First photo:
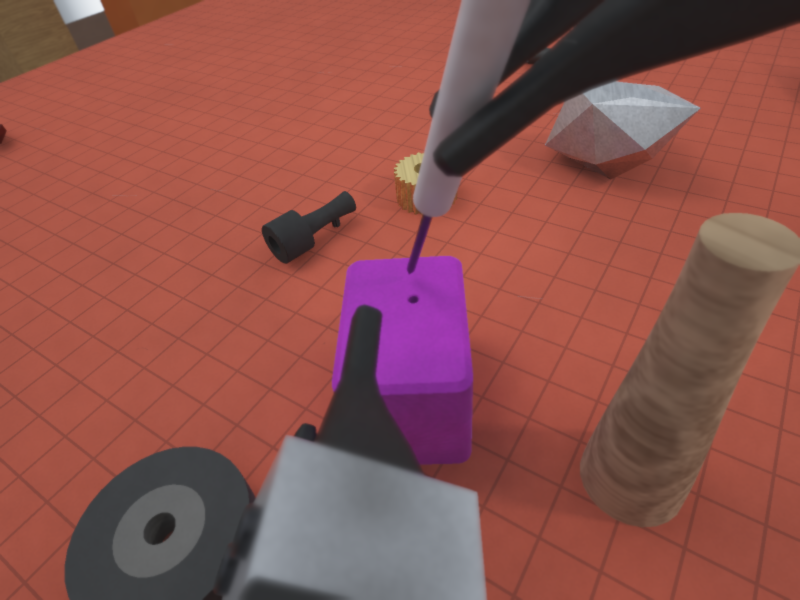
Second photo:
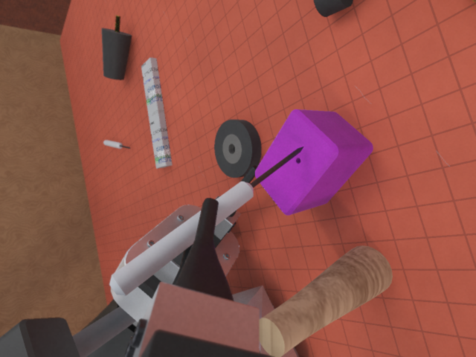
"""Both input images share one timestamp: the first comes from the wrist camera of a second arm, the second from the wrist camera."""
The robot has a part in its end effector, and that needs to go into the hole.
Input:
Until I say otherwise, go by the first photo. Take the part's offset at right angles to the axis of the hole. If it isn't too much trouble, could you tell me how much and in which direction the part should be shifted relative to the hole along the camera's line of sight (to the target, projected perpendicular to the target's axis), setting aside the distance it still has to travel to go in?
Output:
8.0 mm toward the camera
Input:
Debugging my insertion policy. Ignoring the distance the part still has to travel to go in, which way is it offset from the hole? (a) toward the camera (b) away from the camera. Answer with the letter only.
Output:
b
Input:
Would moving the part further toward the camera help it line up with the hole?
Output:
Yes
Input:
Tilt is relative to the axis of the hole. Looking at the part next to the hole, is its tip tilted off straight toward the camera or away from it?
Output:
Its tip is tilted off away from the camera.
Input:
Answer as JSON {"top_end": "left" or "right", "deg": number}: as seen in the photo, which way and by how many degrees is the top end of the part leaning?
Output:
{"top_end": "right", "deg": 9.7}
